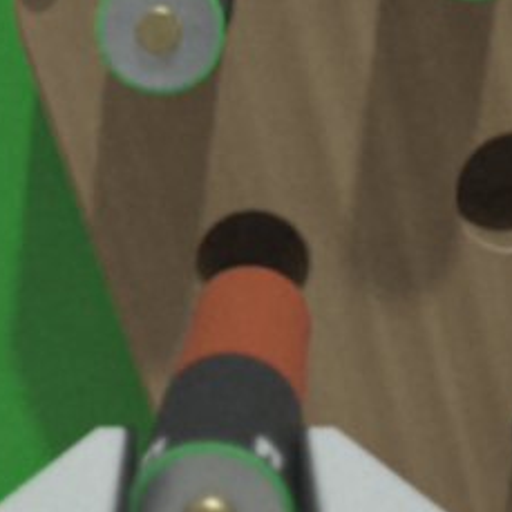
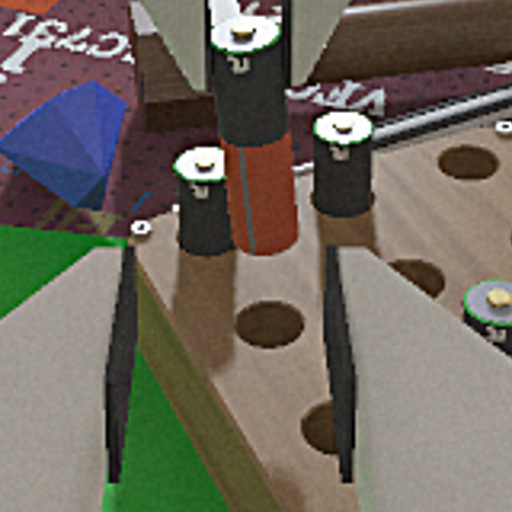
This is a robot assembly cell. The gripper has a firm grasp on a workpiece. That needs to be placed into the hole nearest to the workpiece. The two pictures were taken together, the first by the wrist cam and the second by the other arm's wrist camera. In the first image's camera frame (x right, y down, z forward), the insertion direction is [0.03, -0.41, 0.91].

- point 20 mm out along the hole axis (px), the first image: x=251, y=318
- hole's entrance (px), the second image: x=269, y=323
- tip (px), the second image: x=266, y=236
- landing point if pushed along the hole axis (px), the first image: x=251, y=261
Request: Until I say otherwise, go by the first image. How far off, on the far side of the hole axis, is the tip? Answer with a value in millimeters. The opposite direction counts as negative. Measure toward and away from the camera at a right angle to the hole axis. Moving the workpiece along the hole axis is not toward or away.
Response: -0.8
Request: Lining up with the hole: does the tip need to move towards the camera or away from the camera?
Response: away
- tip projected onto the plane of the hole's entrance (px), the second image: x=268, y=321
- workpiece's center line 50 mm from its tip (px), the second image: x=243, y=32
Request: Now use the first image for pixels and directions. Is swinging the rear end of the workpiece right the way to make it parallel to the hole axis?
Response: yes
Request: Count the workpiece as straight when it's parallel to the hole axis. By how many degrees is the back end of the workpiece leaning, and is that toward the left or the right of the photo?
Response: 4°, toward the left.
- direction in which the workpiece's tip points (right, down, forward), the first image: [0.09, -0.40, 0.91]
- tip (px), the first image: x=250, y=323
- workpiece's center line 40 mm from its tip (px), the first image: x=220, y=470
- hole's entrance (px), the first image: x=252, y=267
